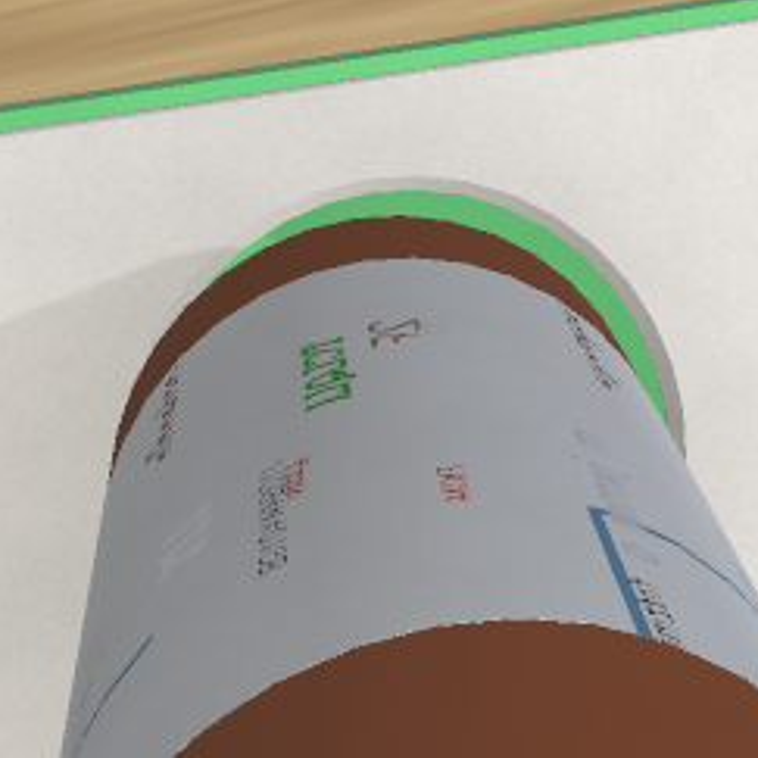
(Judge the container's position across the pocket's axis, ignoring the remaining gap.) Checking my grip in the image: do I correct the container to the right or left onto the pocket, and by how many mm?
Right, 2.7 mm
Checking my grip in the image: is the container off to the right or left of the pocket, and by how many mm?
Left, 2.7 mm
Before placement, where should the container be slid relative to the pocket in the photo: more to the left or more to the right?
It should be slid more to the right.
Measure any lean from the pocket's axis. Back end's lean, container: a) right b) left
a
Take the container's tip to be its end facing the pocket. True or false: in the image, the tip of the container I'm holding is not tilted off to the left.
False
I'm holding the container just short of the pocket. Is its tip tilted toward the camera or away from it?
Toward the camera.
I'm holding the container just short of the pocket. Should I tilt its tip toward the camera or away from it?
Away from the camera.
